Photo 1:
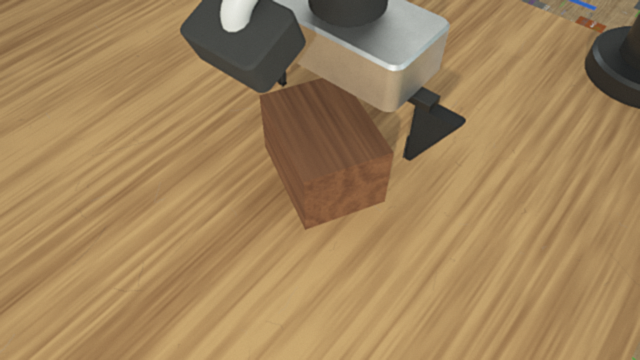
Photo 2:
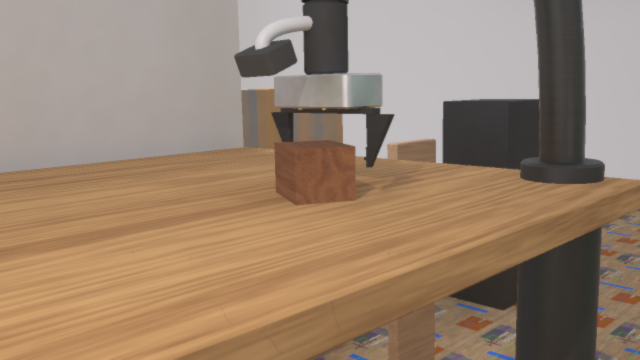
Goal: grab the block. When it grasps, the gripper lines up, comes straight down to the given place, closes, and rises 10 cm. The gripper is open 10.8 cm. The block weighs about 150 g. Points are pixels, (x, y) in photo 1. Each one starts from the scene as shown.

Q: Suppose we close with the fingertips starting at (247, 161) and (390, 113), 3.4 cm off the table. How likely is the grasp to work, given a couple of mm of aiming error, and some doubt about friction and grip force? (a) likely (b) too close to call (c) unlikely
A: a

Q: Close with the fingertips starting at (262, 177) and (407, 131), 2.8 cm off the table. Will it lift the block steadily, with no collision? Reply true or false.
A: true

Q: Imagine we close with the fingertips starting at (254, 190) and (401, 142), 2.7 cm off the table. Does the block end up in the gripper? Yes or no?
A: Yes

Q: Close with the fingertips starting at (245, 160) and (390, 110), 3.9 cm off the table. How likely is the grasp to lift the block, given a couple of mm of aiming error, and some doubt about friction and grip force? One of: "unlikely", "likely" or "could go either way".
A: likely

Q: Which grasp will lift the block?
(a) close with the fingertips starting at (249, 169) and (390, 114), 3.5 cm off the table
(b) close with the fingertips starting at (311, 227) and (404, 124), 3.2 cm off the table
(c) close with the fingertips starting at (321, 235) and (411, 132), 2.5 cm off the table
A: (a)

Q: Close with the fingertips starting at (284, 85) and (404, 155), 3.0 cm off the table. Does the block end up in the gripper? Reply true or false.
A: false

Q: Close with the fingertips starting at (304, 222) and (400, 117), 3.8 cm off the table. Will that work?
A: No

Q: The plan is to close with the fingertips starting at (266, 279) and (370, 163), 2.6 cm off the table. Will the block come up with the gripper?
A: No.

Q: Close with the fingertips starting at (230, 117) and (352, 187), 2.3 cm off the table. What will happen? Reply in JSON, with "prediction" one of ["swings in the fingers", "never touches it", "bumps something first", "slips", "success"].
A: {"prediction": "bumps something first"}
